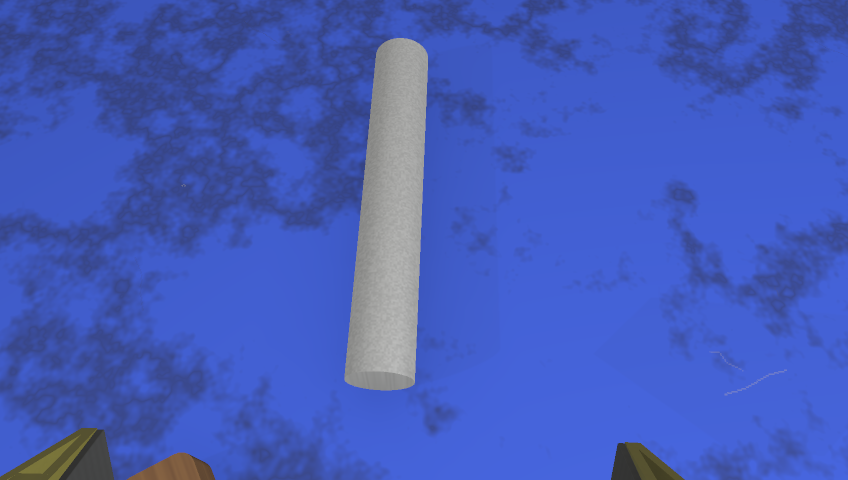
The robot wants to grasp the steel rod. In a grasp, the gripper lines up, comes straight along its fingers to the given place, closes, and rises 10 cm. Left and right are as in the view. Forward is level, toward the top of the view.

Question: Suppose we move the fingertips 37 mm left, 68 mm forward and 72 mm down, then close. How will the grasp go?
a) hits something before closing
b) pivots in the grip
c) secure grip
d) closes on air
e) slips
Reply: b

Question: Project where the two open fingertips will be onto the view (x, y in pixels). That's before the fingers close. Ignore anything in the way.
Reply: (140, 296) and (428, 305)

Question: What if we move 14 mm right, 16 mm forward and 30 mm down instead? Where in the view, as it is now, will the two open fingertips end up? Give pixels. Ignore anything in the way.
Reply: (225, 417) and (619, 428)
